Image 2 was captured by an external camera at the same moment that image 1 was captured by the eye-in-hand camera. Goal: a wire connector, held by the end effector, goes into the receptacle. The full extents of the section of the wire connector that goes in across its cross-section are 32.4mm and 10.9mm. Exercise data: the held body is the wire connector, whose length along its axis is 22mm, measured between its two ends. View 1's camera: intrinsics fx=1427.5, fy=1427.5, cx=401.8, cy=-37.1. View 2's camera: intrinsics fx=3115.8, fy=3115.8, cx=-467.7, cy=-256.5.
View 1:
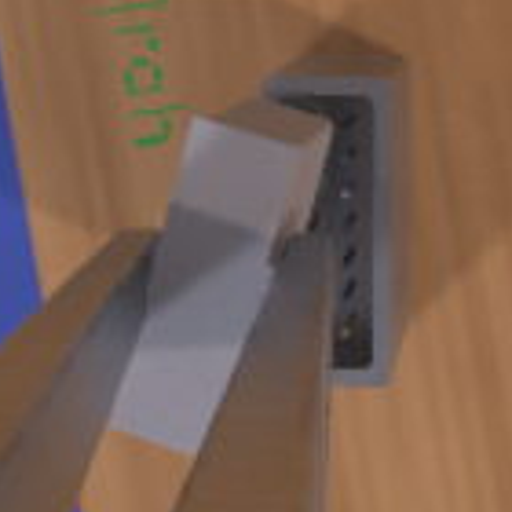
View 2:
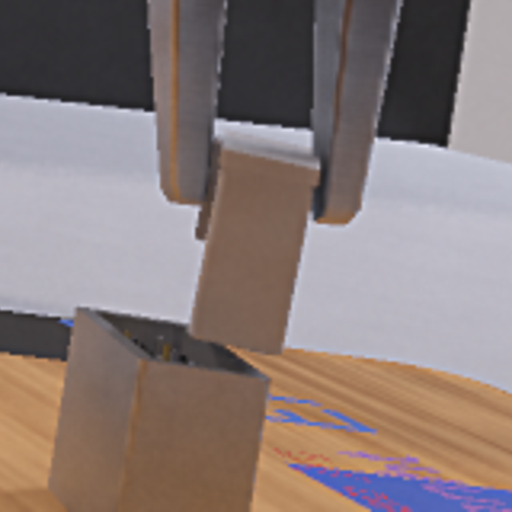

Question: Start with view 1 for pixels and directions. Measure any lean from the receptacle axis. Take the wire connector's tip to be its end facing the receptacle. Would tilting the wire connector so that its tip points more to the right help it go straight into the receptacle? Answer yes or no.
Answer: no
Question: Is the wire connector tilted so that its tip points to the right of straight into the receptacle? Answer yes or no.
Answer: yes
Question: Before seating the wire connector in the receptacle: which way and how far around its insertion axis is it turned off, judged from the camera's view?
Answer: clockwise 15°
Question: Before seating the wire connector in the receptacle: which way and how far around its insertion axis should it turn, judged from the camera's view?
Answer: counterclockwise 15°
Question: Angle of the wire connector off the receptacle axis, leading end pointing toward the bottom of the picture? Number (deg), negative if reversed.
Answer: 1
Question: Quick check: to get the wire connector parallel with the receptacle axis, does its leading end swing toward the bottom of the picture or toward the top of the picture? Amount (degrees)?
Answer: up, 1 deg
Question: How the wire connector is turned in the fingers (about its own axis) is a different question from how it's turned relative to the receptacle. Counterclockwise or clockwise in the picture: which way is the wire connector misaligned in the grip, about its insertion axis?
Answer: clockwise
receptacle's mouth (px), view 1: [325, 232]
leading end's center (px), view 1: [255, 238]
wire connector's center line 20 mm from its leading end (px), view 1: [209, 283]
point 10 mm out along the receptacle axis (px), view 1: [311, 253]
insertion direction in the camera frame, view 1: [0.11, -0.05, 0.99]
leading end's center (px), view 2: [235, 330]
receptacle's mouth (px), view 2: [169, 341]
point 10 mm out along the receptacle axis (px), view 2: [182, 259]
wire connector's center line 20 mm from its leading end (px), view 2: [267, 168]
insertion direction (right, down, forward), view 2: [-0.16, 0.99, -0.02]
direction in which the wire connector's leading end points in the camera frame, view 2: [-0.20, 0.98, -0.01]
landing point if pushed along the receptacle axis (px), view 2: [232, 350]
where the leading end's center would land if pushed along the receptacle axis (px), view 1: [260, 233]
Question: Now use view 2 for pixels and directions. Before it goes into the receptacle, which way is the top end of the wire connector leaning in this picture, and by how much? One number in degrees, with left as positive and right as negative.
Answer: -2°
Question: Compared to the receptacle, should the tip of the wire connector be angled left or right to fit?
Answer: Right.
